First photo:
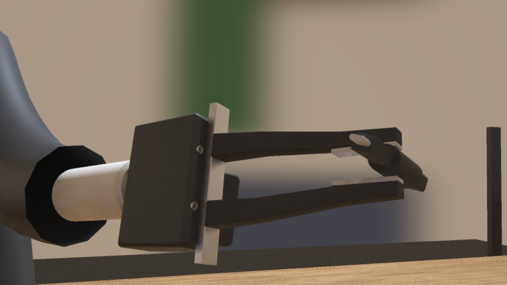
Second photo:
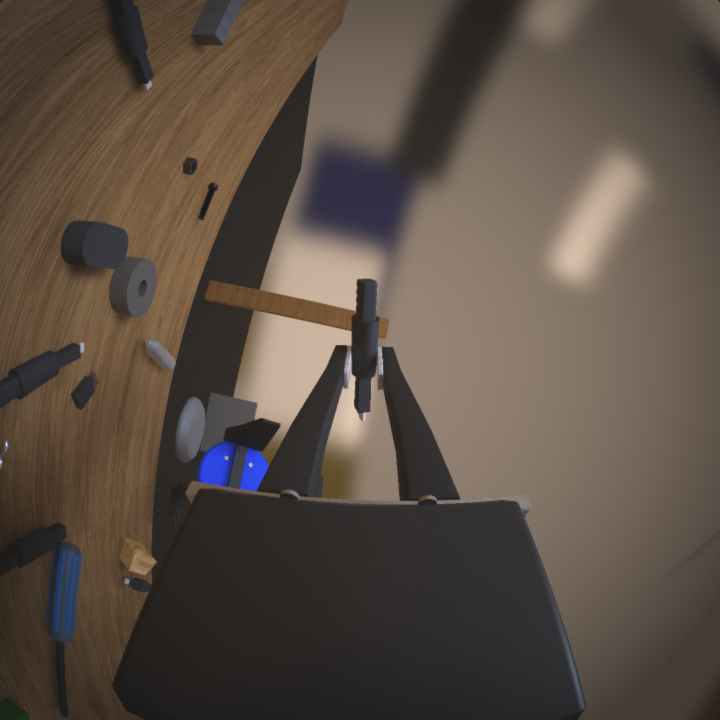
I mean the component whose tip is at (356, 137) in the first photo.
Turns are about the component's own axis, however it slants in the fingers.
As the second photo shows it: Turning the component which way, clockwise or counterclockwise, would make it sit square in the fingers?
clockwise
